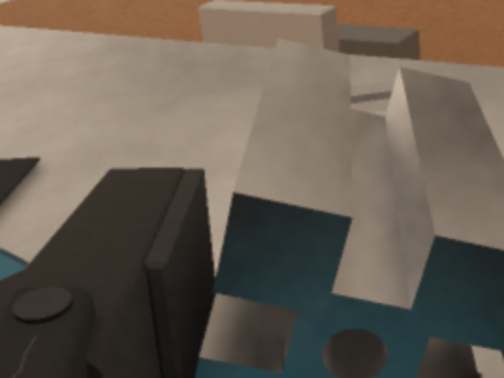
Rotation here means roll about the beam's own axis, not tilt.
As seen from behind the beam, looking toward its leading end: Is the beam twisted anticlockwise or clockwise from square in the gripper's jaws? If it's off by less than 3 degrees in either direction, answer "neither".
clockwise
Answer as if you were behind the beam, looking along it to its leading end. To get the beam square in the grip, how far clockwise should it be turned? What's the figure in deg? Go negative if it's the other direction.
-15
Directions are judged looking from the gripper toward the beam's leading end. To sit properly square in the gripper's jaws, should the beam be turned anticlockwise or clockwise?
anticlockwise
